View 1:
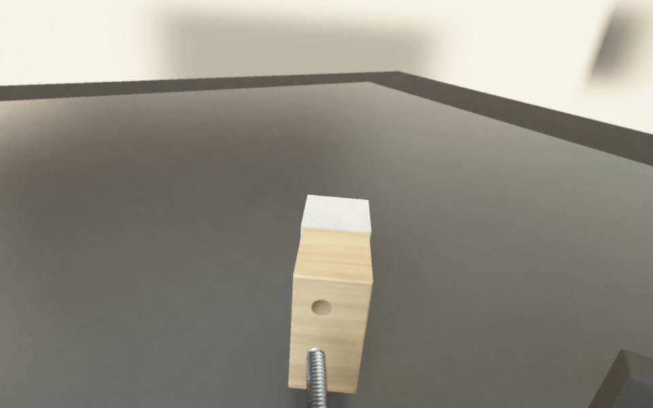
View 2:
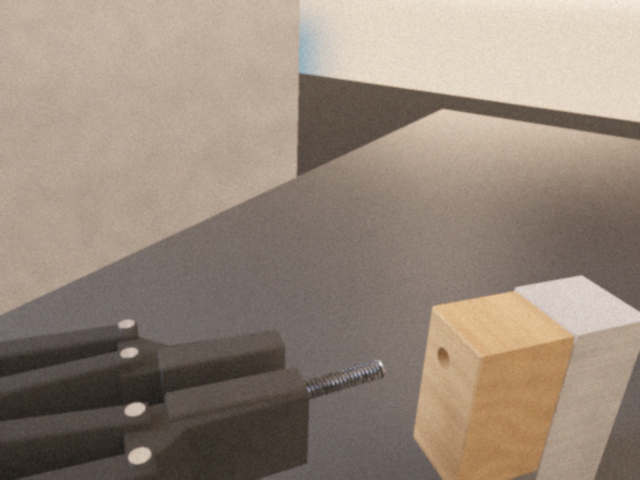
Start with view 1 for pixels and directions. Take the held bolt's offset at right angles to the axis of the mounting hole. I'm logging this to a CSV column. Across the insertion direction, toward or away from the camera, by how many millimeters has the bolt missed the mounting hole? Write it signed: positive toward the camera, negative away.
1.1
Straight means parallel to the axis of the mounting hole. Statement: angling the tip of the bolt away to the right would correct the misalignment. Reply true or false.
true
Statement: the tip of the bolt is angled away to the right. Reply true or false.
false
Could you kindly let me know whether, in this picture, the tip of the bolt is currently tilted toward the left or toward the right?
The tip is tilted toward the left.
